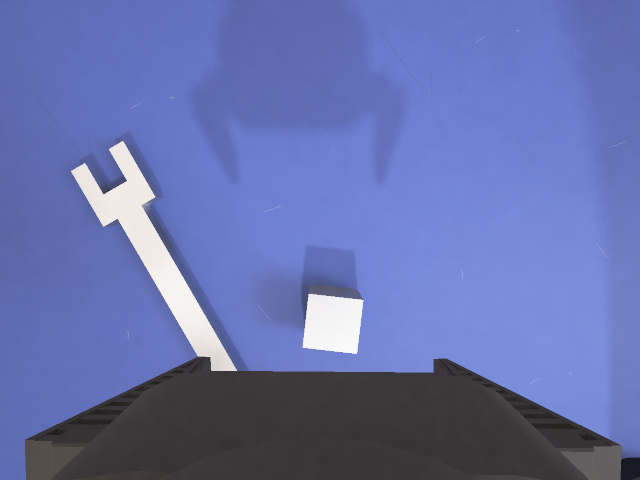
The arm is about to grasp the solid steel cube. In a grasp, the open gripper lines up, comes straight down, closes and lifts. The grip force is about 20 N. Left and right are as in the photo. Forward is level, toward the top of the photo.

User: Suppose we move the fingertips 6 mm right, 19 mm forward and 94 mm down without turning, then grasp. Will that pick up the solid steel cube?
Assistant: No.

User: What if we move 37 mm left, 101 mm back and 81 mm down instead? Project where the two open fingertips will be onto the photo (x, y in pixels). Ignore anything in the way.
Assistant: (198, 465) and (334, 466)

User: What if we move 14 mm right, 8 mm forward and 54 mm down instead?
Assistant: (267, 311) and (427, 312)

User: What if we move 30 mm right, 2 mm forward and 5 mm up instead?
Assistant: (282, 366) and (513, 368)

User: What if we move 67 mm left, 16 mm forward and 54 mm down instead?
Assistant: (123, 298) and (283, 299)

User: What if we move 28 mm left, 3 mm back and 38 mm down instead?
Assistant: (181, 341) and (355, 342)

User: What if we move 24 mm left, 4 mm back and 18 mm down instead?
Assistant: (171, 358) and (366, 359)

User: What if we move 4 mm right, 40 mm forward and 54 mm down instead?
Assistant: (248, 255) and (409, 256)
